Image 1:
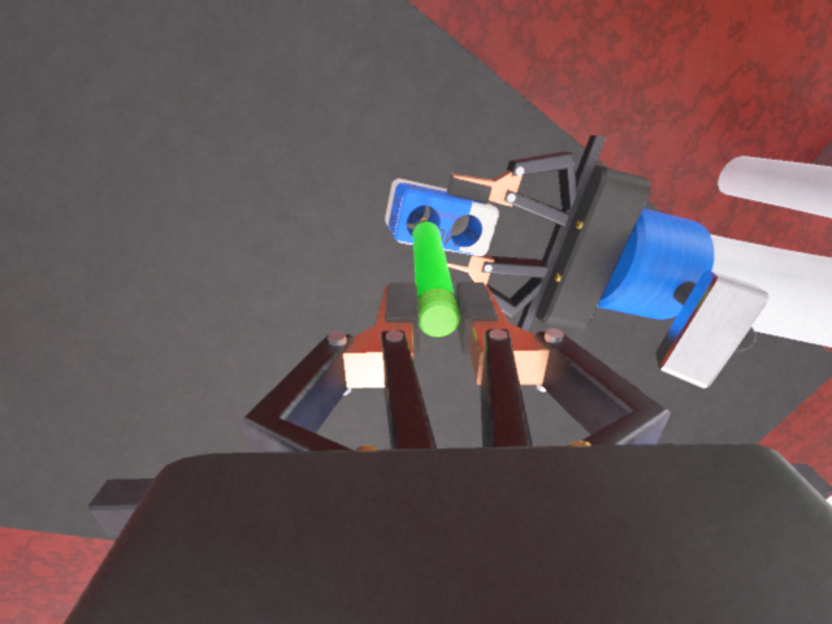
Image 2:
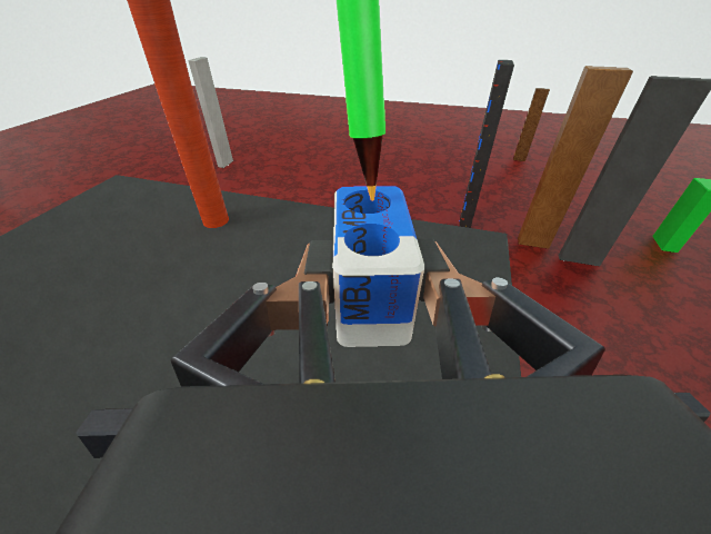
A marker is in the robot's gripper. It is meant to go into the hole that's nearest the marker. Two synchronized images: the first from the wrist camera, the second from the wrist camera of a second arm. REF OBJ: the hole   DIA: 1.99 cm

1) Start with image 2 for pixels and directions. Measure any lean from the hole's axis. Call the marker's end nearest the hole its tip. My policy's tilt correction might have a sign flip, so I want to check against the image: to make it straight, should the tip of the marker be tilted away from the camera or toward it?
The tip should be tilted away from the camera.
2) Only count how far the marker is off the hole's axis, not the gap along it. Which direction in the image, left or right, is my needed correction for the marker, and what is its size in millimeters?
Left, 2.1 mm
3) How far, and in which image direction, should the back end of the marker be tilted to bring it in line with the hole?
6.3° to the right
